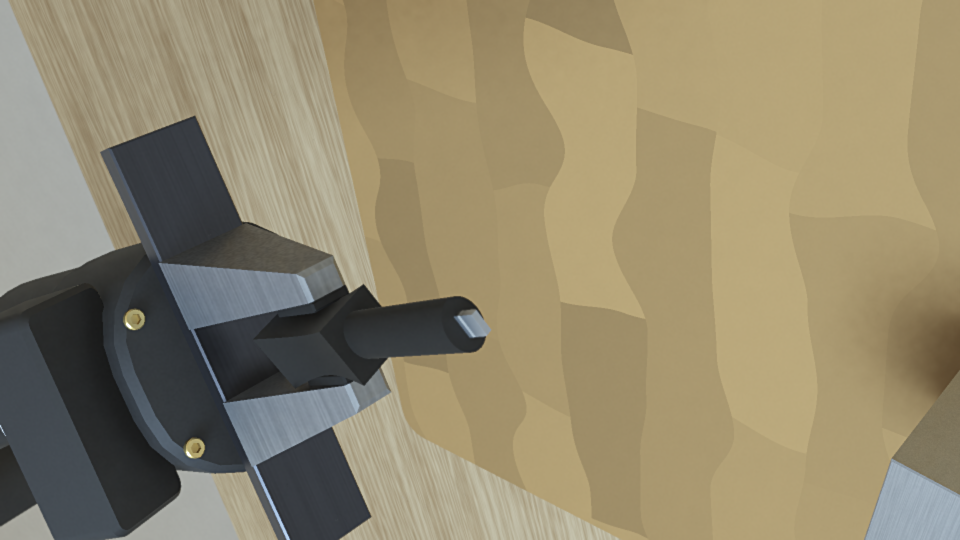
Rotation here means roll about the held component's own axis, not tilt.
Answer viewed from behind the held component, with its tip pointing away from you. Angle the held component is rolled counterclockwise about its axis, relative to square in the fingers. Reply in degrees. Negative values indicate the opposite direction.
-17.4

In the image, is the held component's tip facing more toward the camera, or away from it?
toward
